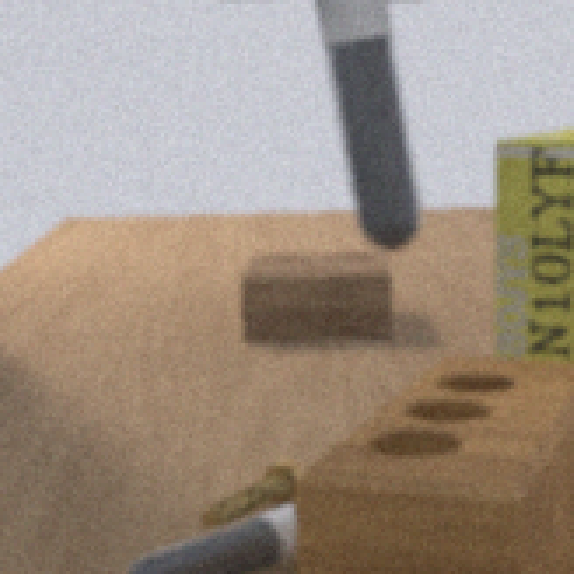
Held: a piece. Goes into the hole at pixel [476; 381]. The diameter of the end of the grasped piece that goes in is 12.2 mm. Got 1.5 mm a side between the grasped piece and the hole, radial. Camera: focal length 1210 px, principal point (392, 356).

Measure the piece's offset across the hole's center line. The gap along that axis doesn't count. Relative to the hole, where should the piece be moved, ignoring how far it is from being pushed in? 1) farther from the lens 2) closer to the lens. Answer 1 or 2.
1
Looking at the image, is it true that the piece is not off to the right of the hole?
Yes
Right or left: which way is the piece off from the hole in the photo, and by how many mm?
Left, 15 mm
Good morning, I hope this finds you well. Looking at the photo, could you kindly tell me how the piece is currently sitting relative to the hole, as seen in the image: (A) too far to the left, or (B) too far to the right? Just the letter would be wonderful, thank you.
A
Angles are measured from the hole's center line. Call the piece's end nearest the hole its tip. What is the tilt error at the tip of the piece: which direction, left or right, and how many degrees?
Right, 10°
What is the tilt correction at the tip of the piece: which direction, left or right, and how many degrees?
Left, 10°
